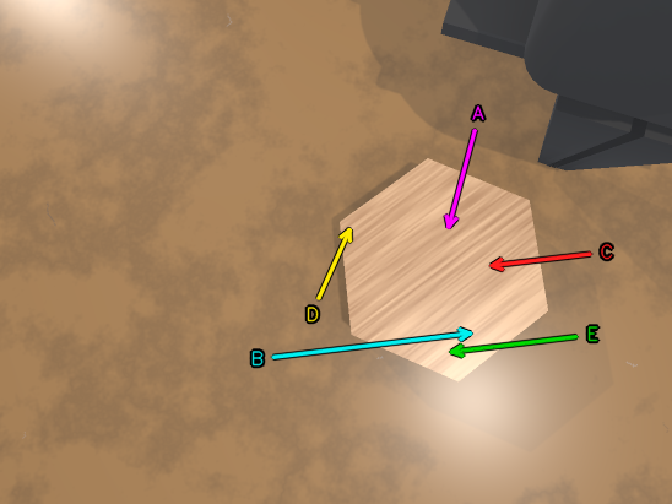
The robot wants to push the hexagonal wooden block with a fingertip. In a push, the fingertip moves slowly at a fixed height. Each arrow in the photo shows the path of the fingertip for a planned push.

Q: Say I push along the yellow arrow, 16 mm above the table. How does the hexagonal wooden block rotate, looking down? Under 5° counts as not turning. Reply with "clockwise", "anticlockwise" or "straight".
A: clockwise
